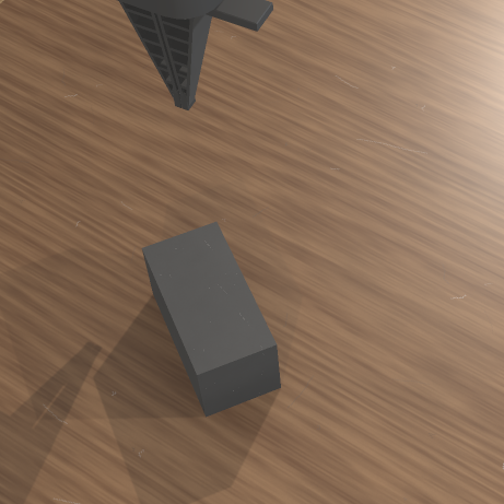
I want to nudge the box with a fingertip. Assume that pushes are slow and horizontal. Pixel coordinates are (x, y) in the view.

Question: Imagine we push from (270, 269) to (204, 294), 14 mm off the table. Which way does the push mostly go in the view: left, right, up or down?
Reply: left

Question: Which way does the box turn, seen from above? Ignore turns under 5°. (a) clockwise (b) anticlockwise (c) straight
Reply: b
